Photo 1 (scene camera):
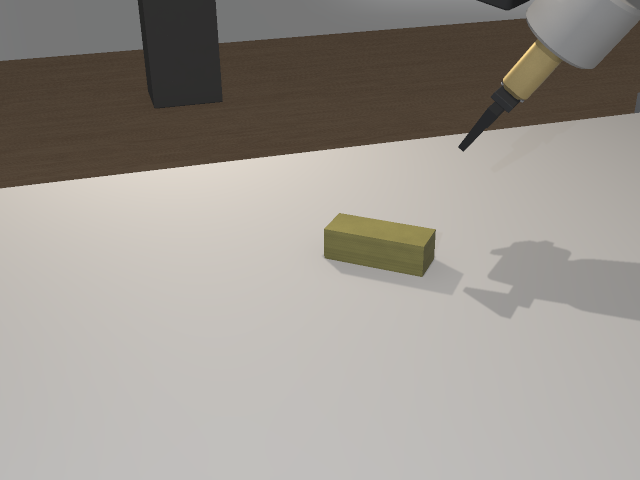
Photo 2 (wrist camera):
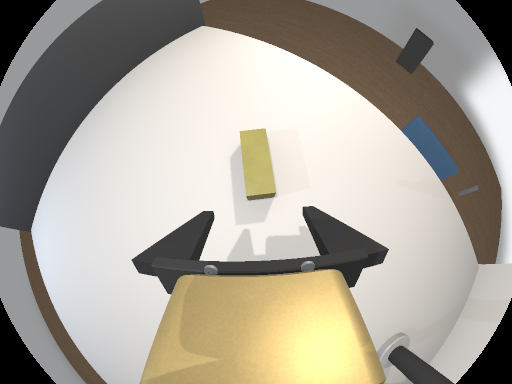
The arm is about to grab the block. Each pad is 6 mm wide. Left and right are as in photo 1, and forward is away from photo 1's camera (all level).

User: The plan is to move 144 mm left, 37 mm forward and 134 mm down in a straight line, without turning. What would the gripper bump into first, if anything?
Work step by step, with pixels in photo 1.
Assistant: Path of the gripper's tip: (473, 136) to (312, 254)
Height above the table: 141 mm to 8 mm
After 161 mm, a finger hits the block at (355, 223).
Answer: The block
